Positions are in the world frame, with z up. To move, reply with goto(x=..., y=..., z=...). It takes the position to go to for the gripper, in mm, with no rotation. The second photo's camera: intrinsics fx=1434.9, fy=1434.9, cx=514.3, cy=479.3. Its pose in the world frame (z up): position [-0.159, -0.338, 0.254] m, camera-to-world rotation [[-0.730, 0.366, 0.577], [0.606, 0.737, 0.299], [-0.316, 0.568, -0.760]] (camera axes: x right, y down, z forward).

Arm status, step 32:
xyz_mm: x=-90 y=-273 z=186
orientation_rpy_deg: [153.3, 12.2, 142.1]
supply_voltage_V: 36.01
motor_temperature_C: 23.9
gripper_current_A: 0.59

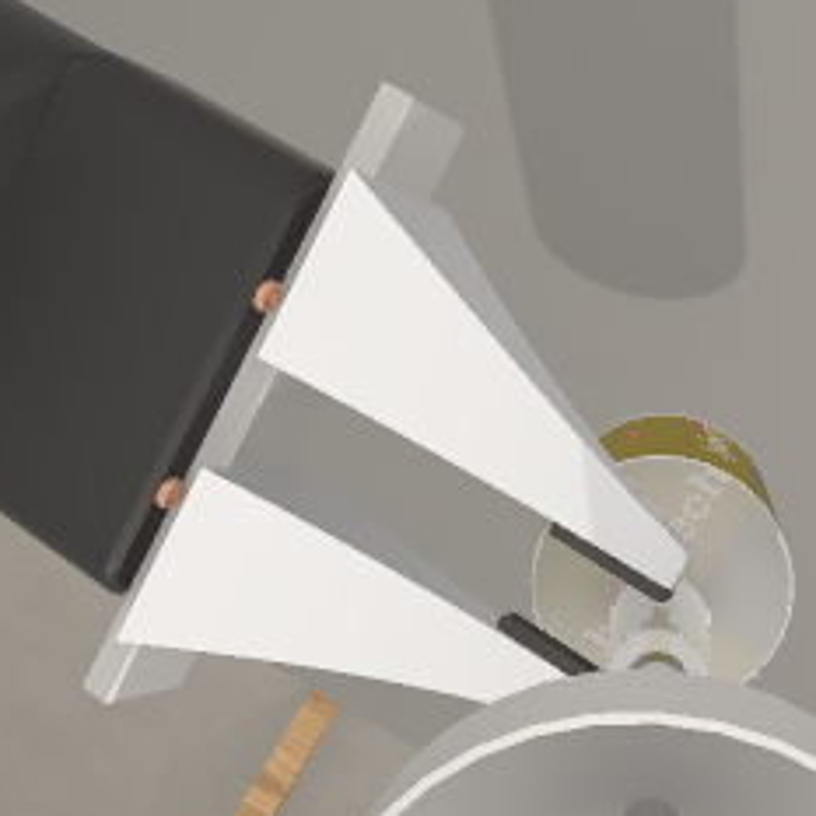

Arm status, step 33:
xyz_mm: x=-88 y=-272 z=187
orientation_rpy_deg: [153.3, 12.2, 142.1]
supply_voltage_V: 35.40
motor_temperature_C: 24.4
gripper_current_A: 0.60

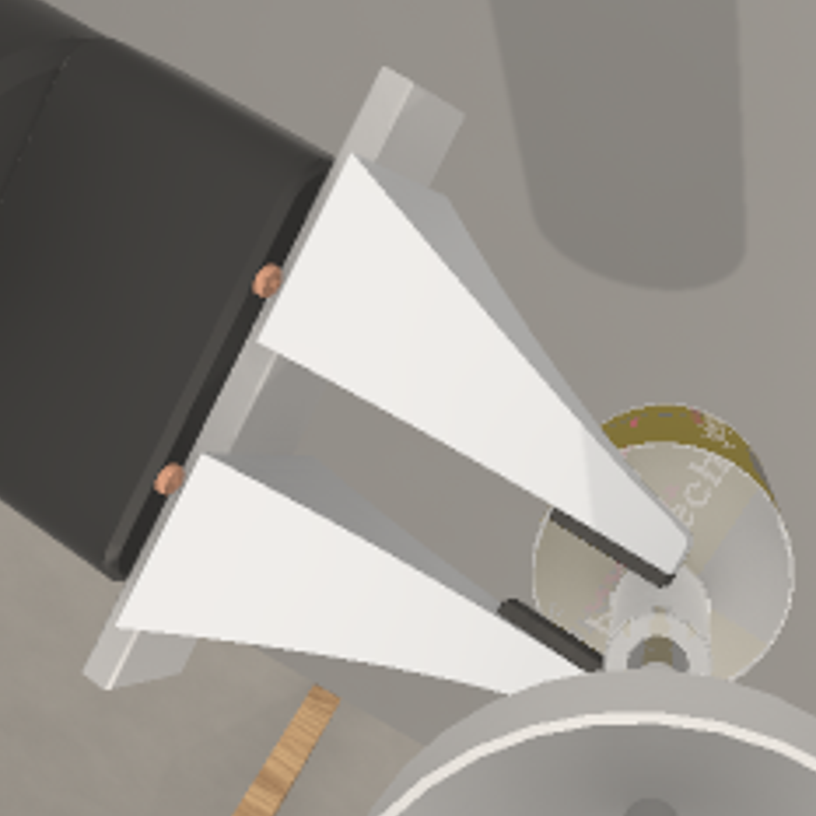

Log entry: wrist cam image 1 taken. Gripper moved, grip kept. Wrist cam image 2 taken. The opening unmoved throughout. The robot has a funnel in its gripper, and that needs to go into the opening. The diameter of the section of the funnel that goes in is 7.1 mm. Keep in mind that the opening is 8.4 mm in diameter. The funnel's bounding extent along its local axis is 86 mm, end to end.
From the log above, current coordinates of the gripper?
x=-88 y=-272 z=187
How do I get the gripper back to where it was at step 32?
goto(x=-90, y=-273, z=186)
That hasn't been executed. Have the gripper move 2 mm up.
goto(x=-88, y=-272, z=189)
